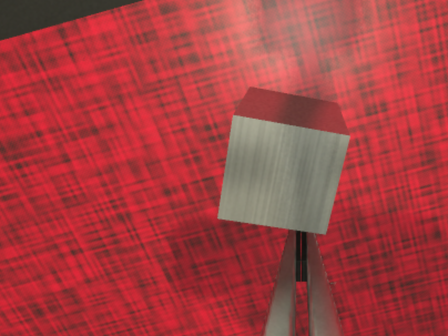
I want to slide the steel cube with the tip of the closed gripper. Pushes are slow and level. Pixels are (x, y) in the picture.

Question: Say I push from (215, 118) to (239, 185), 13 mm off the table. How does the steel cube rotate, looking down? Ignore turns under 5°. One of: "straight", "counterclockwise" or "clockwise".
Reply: counterclockwise
